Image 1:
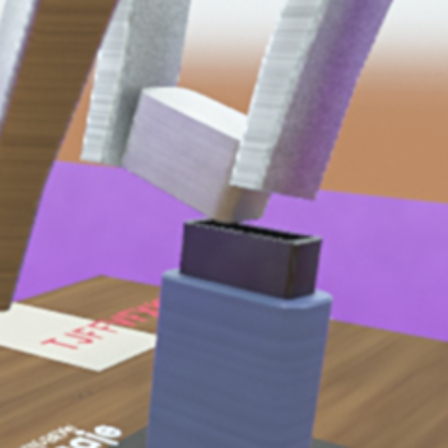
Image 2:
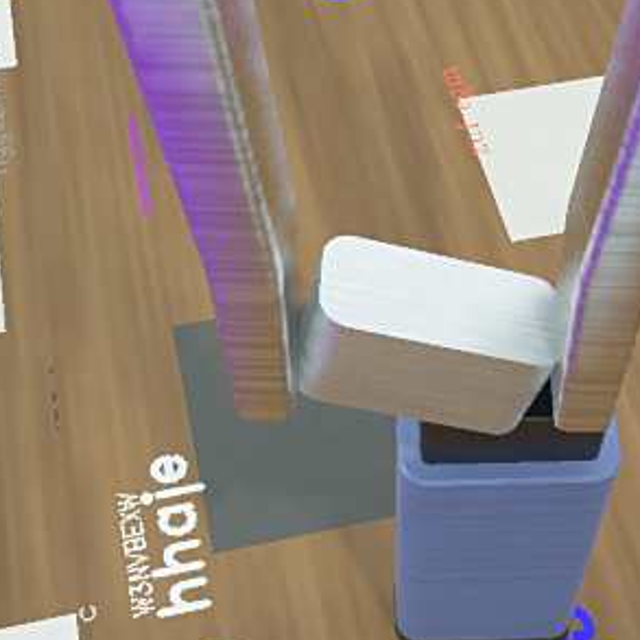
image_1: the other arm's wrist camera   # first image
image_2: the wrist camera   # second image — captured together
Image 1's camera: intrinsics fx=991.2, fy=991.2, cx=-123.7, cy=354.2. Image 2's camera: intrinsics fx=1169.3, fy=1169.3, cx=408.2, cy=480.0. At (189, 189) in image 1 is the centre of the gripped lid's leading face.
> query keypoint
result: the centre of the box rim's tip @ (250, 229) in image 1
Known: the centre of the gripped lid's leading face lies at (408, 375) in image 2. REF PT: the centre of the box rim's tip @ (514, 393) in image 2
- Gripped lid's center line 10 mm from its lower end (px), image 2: (430, 330)
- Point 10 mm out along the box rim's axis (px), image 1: (256, 177)
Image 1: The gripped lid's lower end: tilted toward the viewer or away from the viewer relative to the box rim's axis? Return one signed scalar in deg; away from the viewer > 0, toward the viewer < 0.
9.7
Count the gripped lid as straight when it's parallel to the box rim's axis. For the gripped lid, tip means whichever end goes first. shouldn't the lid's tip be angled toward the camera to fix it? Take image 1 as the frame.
yes
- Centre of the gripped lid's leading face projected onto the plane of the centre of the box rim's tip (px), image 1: (186, 218)
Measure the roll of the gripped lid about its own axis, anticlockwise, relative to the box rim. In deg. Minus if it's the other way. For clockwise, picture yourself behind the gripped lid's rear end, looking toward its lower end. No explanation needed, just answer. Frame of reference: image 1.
-3.8
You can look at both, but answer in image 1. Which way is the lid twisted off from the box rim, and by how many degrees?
Clockwise, 3.8°
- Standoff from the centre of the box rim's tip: 5.8 mm
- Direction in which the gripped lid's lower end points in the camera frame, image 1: [-0.15, 0.84, 0.52]
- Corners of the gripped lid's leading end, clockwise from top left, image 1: (113, 162), (161, 159), (270, 219), (220, 225)
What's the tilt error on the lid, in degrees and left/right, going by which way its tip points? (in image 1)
12.3° left
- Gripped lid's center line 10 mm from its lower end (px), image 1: (204, 143)
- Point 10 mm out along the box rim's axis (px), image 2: (521, 348)
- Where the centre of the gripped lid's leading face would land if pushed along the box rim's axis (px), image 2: (408, 400)
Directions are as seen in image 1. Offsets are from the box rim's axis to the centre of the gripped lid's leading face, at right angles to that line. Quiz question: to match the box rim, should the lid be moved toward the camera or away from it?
Toward it
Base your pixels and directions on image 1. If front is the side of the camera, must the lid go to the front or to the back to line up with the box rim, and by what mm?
To the front, 8.2 mm.
